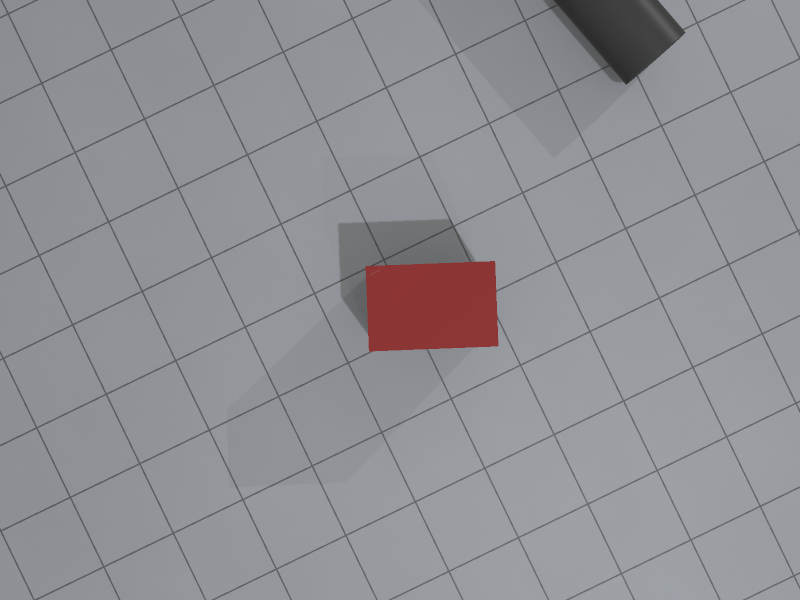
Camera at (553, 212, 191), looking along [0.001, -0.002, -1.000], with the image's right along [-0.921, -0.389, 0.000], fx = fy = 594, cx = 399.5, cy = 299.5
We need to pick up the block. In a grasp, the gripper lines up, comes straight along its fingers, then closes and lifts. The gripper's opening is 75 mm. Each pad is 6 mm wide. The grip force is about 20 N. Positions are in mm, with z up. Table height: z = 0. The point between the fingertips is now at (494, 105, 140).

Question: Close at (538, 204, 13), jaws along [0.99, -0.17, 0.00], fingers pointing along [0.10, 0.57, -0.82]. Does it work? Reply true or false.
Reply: false
